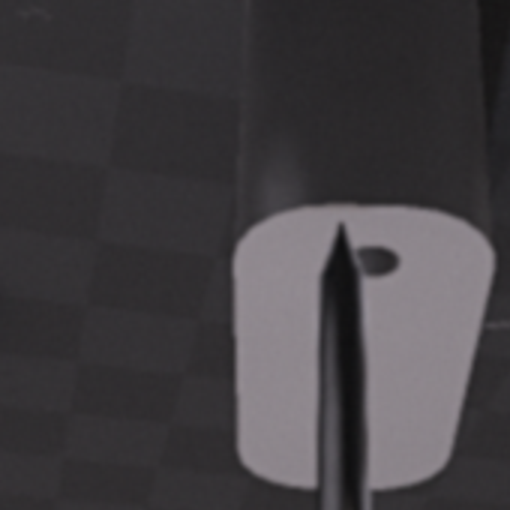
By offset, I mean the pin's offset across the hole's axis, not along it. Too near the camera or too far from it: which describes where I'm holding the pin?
Too near the camera.
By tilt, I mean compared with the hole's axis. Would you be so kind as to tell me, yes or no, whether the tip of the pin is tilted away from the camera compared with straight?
Yes
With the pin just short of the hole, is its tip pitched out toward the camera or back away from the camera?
Back away from the camera
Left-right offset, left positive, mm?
2.8 mm
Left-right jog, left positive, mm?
-2.8 mm
